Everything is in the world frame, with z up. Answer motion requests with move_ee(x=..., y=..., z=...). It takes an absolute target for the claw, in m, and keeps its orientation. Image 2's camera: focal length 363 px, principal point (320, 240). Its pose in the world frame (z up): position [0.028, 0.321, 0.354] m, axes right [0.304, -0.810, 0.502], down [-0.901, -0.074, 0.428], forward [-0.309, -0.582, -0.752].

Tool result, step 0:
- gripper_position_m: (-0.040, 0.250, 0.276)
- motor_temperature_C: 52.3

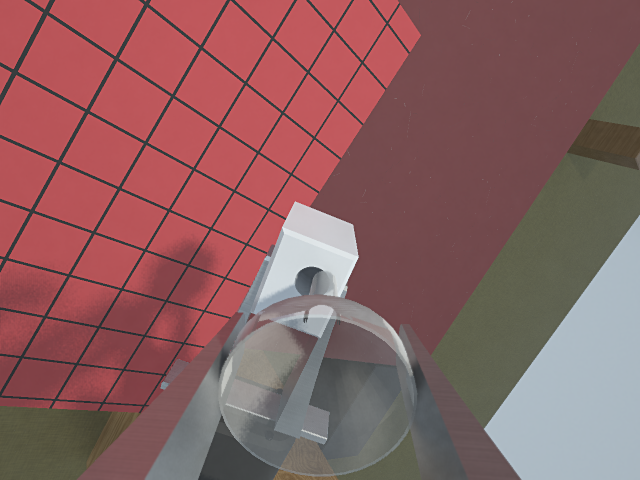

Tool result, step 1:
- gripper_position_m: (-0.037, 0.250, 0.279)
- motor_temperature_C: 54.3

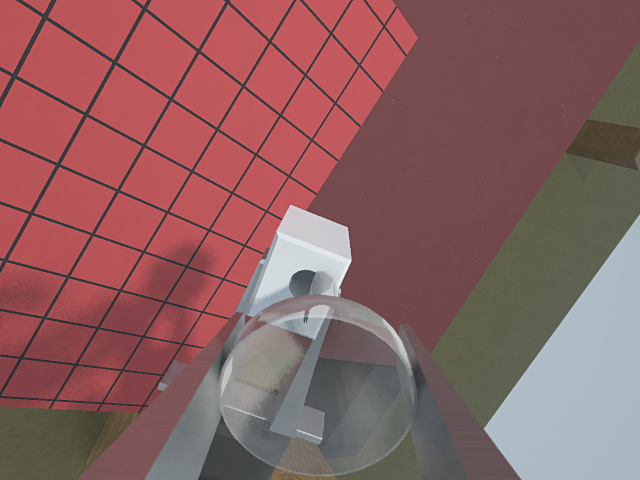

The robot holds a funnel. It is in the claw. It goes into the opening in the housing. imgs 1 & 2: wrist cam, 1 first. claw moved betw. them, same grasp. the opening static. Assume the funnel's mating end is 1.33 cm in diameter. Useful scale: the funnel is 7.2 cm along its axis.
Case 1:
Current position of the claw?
(-0.037, 0.250, 0.279)
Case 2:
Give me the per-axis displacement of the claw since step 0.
(0.003, 0.000, 0.003)
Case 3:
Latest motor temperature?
54.3 C
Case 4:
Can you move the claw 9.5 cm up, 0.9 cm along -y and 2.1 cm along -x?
move_ee(x=-0.058, y=0.241, z=0.374)
